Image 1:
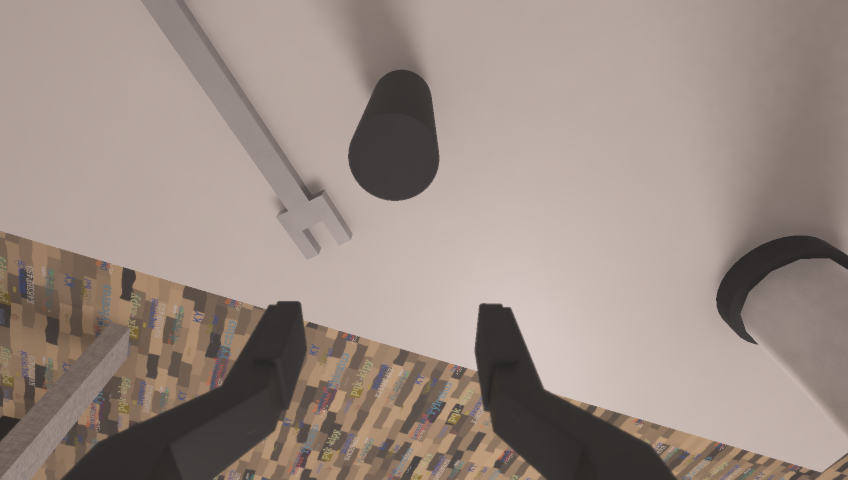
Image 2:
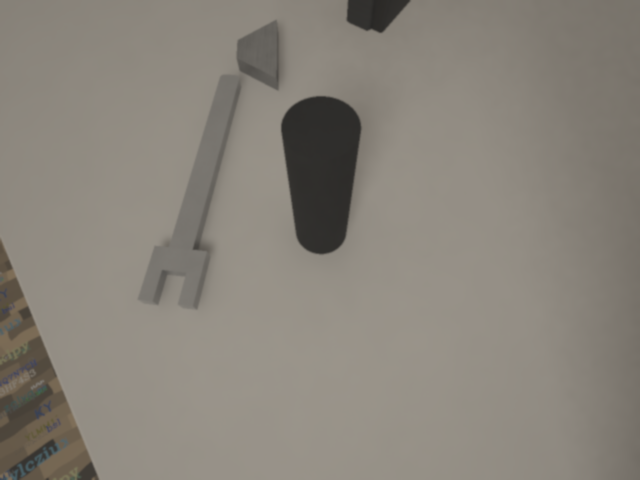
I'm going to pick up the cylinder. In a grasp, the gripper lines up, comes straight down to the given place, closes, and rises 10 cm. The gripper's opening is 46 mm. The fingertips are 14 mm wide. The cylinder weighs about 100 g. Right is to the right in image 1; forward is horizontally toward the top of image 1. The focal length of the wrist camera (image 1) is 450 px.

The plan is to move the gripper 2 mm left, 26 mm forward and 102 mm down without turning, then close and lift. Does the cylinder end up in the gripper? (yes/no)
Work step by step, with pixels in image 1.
Open fingertips: [344, 128] and [449, 130]
Their height above the table: 88 mm
Way in: clear.
The fingers overlap it by 23 mm from their tips.
Width at the pads: 36 mm
Once gripped, the pads press on it head-on.
Weight: about 100 g
Center of mass: [398, 123], 6 mm horizontally from the middle of where it's gripped
The pads can hold that.
Answer: yes

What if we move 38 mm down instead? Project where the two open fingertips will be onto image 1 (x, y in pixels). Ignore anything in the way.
[329, 253] and [463, 255]
